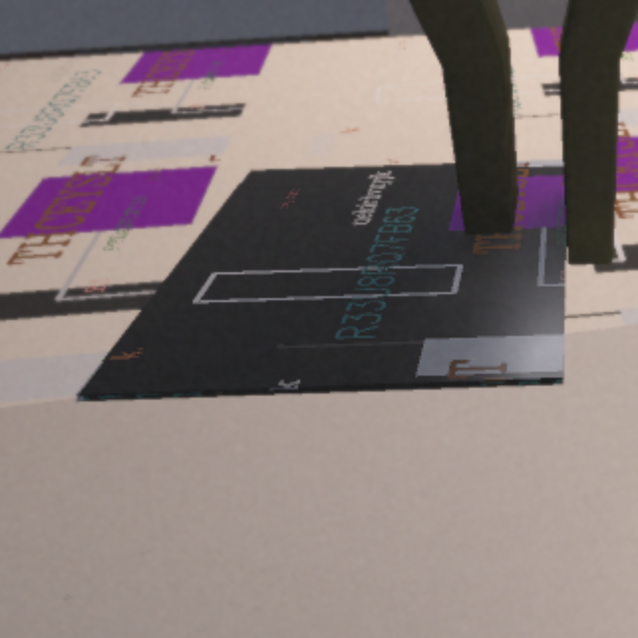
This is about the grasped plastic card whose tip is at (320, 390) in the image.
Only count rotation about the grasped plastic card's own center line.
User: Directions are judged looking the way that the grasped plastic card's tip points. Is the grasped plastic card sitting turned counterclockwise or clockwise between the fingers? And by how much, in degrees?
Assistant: Counterclockwise, 0.4°
